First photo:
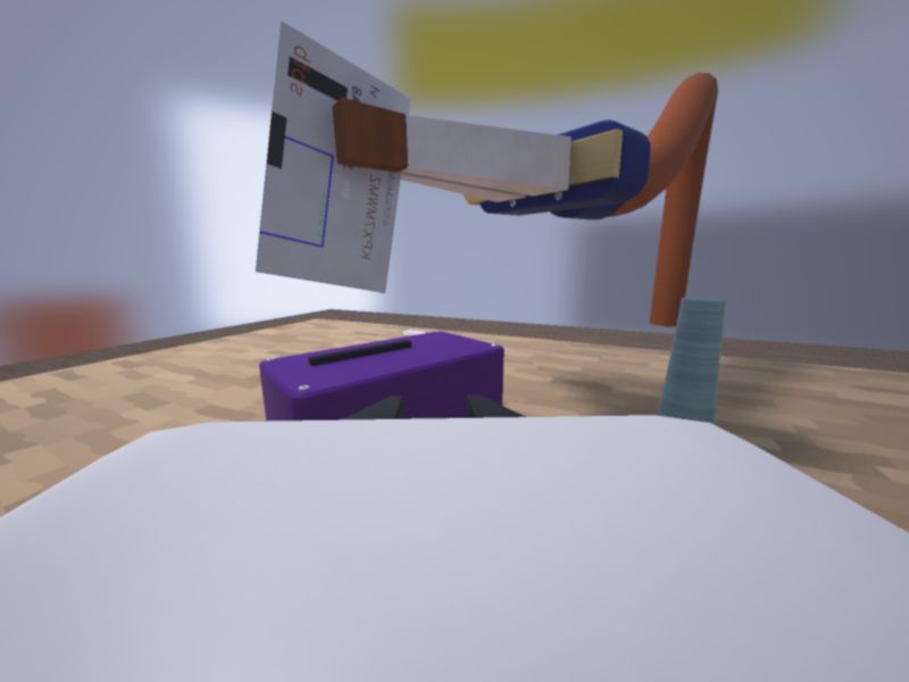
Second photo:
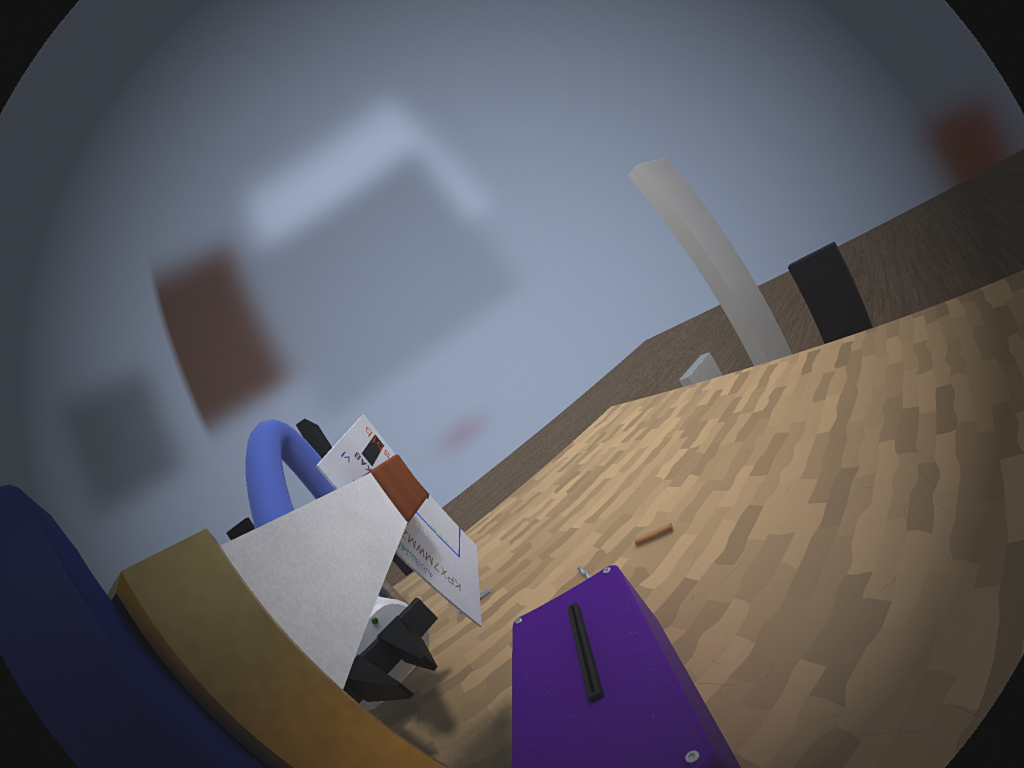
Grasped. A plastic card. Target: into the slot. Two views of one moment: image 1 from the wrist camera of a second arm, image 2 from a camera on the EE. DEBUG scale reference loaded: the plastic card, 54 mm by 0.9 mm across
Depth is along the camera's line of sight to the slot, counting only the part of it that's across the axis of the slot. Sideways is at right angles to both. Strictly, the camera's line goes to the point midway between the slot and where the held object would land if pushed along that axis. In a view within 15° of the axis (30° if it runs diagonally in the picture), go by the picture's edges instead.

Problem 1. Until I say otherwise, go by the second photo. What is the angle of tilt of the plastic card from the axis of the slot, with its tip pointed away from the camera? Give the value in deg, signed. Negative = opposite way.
11

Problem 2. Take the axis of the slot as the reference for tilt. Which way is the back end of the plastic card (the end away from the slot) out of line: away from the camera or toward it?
Toward it

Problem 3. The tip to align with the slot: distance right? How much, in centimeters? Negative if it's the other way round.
1.35

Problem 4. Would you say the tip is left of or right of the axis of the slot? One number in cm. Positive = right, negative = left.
-1.35

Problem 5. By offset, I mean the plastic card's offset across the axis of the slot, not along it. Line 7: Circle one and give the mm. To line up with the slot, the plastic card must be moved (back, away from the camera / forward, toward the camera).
Forward, toward the camera, 35.1 mm

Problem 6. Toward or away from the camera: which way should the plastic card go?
Toward the camera

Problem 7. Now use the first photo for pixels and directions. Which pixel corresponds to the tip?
(327, 284)

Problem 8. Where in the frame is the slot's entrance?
(364, 348)

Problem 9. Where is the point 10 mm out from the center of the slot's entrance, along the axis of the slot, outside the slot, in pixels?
(363, 329)

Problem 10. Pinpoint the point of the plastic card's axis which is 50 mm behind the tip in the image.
(342, 158)

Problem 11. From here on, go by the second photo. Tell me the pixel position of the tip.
(478, 582)

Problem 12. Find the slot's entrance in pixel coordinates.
(580, 643)

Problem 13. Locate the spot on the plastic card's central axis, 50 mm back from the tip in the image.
(403, 506)

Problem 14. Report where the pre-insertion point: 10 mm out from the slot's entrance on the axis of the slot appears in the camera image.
(567, 630)

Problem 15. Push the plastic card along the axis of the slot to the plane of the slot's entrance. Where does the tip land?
(524, 631)

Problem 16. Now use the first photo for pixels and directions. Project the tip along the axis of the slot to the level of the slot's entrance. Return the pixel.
(334, 369)

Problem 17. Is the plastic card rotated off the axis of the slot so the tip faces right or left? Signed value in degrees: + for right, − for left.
-11
